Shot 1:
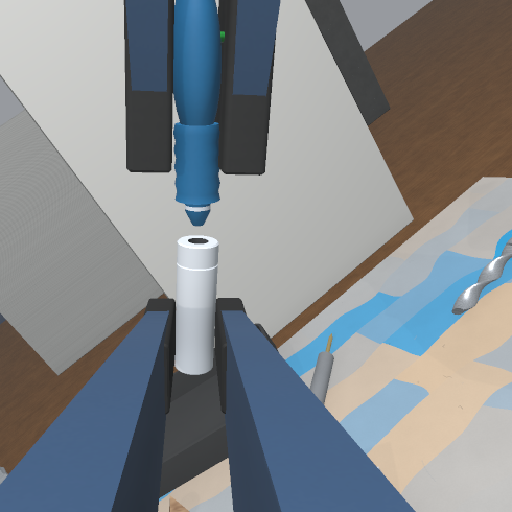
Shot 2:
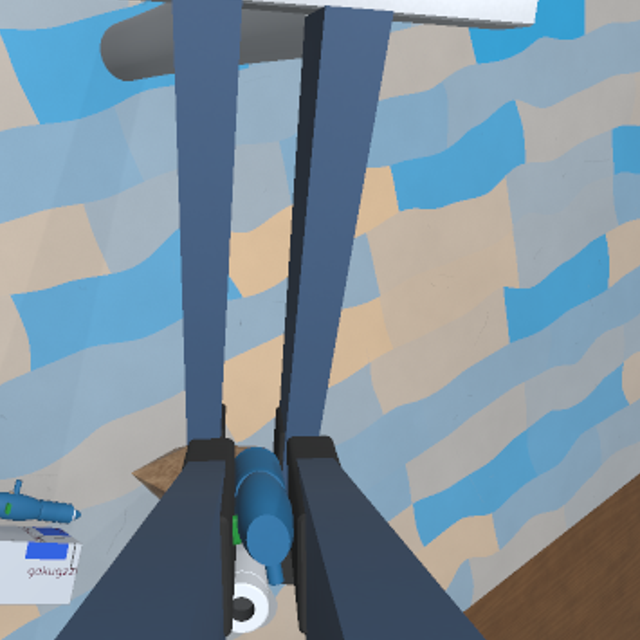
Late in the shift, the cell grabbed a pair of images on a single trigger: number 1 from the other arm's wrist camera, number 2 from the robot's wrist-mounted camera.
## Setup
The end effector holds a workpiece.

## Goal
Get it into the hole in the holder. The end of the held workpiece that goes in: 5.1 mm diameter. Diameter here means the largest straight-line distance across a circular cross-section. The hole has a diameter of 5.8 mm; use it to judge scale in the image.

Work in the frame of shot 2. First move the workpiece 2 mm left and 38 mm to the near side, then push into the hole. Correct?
Not yet. That move goes the wrong way. Swing the workpiece's tail end 3° left, pivoting on its tip. Move the workpiece 2 mm left and 38 mm to the far side. Then guide it straight in.
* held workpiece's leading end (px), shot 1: [198, 224]
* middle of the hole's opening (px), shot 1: [198, 240]
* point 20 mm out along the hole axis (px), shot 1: [200, 169]
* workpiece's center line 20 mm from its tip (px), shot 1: [196, 122]
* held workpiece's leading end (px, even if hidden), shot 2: [254, 462]
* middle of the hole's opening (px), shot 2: [241, 609]
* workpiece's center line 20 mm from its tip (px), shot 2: [260, 495]
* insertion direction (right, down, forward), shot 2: [-0.03, -0.24, 0.97]
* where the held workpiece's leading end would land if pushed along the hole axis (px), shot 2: [254, 441]
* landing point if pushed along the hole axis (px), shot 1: [195, 292]
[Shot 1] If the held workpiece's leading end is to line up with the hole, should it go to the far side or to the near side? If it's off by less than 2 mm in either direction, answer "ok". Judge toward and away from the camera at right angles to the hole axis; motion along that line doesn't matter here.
far side
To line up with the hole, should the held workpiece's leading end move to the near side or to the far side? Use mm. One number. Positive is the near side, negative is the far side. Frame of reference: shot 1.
-38
